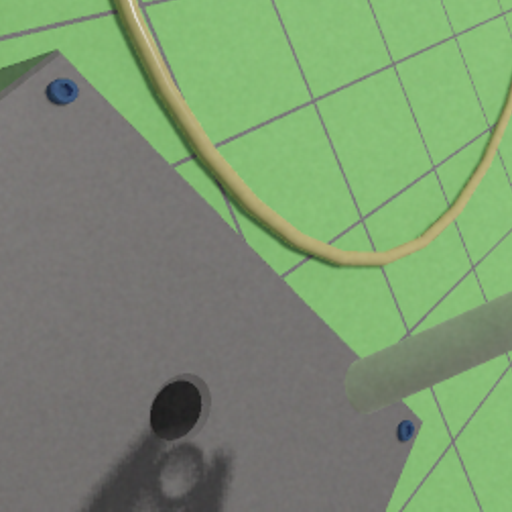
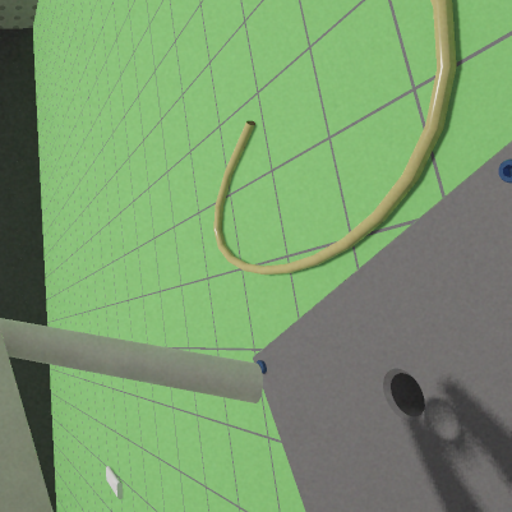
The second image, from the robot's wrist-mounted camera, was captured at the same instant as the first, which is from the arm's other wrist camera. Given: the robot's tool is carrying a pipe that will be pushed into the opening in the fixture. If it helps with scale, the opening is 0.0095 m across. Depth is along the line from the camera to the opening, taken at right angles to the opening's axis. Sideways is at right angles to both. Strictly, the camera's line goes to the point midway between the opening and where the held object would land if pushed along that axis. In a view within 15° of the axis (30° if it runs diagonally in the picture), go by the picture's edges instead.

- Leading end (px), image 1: [363, 386]
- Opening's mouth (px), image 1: [181, 409]
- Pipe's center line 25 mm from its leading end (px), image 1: [493, 328]
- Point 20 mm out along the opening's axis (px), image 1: [271, 392]
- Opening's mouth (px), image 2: [403, 394]
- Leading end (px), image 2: [255, 383]
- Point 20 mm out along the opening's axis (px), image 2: [315, 394]
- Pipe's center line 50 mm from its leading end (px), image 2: [35, 342]
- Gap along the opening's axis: 35.2 mm
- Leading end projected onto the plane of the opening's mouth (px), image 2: [412, 382]
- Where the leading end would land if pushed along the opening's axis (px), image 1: [202, 415]
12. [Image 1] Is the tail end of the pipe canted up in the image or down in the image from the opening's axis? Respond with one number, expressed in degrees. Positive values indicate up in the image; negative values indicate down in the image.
12
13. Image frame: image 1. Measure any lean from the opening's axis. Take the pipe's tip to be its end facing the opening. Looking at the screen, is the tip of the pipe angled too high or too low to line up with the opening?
Too low
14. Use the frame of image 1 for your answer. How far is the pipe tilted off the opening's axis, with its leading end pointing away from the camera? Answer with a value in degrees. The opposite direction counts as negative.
-5
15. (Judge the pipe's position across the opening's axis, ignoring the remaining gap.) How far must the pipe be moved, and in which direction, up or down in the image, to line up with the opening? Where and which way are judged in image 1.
1.8 mm up
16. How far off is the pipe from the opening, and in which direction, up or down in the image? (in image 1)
1.8 mm down
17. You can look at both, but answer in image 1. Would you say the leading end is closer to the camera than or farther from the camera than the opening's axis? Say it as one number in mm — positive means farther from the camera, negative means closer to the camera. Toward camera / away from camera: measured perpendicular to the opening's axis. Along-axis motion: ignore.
4.2
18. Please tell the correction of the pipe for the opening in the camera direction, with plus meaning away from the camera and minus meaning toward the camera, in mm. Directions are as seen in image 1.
-4.2 mm
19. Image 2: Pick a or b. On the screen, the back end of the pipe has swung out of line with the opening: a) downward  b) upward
b
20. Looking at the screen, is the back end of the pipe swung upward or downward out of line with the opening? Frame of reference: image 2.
upward
